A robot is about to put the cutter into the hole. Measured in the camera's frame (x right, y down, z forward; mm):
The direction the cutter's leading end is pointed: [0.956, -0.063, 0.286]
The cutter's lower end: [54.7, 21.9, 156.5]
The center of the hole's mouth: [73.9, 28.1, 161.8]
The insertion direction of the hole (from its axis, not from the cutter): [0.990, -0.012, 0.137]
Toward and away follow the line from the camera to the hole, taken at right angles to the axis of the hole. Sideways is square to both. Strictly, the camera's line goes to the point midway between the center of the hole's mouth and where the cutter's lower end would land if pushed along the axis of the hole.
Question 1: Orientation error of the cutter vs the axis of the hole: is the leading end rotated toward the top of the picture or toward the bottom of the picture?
Up
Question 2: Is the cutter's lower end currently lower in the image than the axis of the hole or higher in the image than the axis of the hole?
Higher
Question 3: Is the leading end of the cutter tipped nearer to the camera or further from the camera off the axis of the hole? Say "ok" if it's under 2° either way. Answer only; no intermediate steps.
Further
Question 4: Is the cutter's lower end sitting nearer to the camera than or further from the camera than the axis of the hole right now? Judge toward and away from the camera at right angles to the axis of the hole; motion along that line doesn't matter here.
Nearer
